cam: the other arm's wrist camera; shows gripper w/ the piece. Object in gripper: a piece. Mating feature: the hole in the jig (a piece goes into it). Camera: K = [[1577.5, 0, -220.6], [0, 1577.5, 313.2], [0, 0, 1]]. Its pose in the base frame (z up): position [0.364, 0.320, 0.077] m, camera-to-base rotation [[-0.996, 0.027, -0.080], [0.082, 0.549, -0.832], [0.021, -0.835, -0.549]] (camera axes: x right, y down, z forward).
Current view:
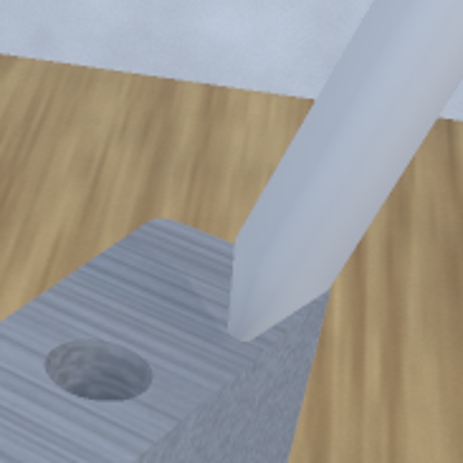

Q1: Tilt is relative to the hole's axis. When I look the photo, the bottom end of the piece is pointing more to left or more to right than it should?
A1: left
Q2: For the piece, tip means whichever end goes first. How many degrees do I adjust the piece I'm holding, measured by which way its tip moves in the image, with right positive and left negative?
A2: 17°
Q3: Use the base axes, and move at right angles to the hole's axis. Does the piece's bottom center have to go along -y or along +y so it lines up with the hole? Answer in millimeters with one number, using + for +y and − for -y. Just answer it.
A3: 2.9
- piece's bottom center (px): (239,334)
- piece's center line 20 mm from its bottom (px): (331,181)
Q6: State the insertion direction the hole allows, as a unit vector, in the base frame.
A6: [0.00, 0.00, -1.00]
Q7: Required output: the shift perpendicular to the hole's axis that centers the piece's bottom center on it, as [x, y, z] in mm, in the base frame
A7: [16.0, 2.9, 0.0]
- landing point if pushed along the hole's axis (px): (235,350)
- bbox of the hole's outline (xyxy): [44, 339, 152, 401]
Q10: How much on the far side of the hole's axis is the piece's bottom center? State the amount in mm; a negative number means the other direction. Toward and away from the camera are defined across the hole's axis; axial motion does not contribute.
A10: 8.7
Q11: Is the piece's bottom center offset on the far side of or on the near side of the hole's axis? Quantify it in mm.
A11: 8.7 mm to the far side
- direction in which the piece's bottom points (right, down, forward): [-0.31, 0.78, 0.54]
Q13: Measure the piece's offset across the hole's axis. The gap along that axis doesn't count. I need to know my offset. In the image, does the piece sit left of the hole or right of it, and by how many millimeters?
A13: Right of it, 13.7 mm
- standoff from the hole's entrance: 2.1 mm
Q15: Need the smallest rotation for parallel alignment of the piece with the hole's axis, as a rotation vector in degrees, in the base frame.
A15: [3, 17, 0]
